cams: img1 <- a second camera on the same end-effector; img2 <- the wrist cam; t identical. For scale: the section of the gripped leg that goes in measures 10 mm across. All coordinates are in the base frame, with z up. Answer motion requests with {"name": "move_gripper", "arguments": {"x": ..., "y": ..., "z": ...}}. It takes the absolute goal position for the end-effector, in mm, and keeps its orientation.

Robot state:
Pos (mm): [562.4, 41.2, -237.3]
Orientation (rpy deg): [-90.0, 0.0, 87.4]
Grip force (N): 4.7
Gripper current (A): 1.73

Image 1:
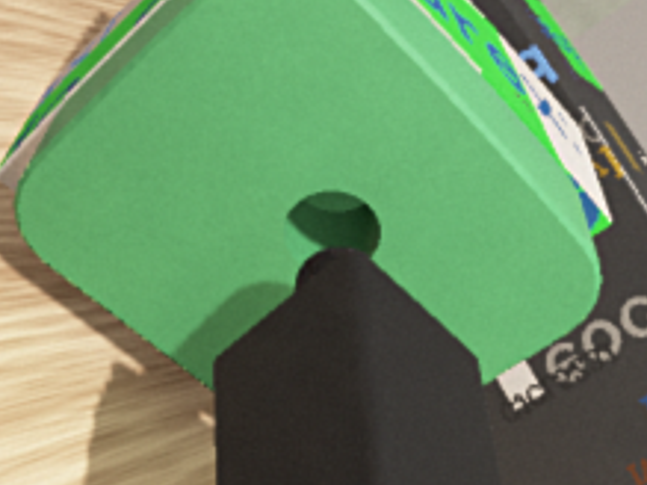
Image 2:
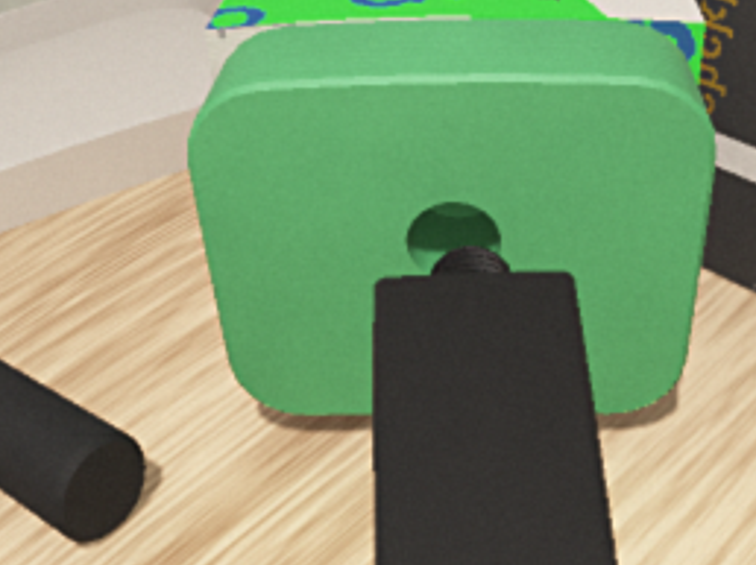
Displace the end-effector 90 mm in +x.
{"name": "move_gripper", "arguments": {"x": 652.4, "y": 41.2, "z": -237.3}}
